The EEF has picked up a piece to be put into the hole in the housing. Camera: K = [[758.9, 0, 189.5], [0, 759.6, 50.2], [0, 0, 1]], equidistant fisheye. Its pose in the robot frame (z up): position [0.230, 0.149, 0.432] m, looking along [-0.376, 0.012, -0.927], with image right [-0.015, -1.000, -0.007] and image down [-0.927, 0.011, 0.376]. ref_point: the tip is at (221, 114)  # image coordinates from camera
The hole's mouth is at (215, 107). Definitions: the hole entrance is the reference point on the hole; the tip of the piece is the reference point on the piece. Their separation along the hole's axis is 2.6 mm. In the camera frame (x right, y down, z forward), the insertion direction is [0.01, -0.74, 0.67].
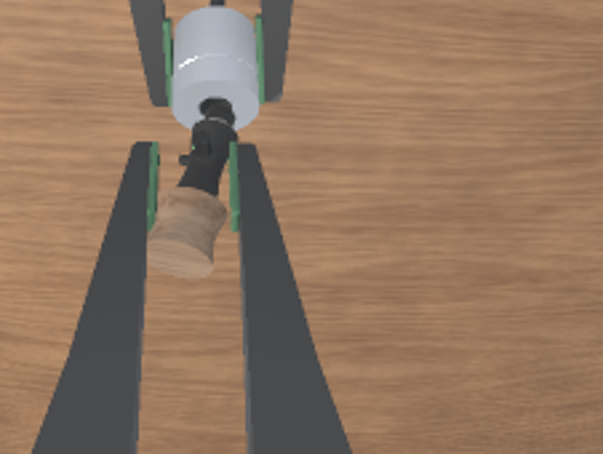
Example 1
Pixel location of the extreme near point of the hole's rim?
(215, 98)
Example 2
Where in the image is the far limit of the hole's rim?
(215, 117)
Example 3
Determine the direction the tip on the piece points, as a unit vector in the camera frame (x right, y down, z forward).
[0.26, -0.70, 0.67]
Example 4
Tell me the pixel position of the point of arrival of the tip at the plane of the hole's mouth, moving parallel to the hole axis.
(221, 105)
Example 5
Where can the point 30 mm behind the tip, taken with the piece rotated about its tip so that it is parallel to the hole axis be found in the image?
(222, 226)
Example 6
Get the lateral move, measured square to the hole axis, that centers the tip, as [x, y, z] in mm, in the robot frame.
[-0.7, 1.3, -0.4]
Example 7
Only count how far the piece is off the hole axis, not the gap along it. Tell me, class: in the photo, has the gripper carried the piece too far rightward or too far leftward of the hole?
It has carried it too far rightward.
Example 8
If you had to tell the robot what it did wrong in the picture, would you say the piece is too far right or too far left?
I'd say it's too far right.
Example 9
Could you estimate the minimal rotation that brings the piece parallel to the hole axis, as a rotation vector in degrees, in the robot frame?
[13, -2, 6]
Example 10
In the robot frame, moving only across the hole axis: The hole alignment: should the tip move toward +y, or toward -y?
+y
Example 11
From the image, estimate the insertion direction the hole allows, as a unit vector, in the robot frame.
[0.43, -0.01, -0.90]
